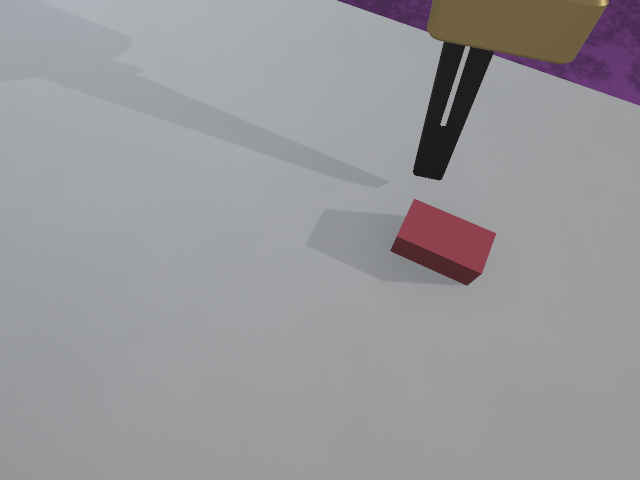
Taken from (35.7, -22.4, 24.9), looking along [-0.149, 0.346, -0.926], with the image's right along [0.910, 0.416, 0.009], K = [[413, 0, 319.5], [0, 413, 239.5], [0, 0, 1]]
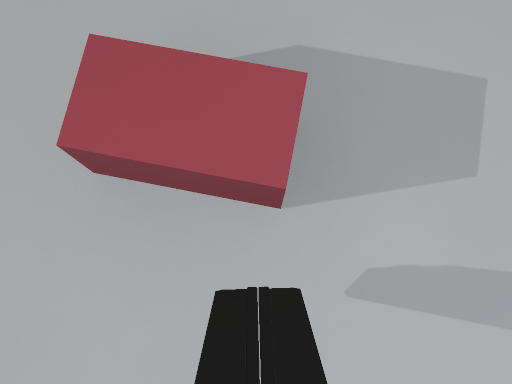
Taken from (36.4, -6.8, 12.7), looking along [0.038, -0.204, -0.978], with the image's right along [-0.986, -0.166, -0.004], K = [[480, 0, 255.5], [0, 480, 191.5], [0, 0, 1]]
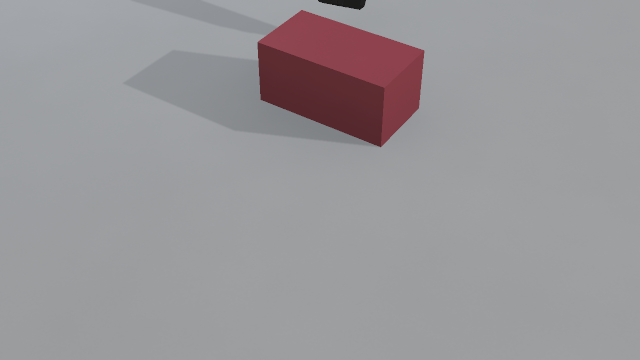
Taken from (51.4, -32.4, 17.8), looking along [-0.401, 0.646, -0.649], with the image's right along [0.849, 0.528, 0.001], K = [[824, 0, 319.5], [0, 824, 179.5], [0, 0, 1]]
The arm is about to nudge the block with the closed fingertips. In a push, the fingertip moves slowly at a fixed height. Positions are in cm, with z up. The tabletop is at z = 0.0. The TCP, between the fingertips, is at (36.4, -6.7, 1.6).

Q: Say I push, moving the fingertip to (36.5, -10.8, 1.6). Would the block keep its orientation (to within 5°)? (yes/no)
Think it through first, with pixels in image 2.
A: The push goes from (258, 299) to (280, 131).
In image 2, it goes mostly up.
The center of mass is at (191, 127). Projected to the push's height, it's at (189, 122).
The push's line passes right of the center of mass.
Pushing up, right of the center of mass, turns it counterclockwise.
Answer: no

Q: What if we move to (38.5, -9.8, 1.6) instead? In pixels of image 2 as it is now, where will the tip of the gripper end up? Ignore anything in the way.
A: (190, 157)

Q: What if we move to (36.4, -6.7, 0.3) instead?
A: (257, 300)

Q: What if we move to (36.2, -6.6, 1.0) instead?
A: (264, 306)

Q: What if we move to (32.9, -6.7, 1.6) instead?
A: (409, 325)

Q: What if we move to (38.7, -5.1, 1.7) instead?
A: (141, 354)

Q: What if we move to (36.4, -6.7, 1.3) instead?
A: (258, 299)
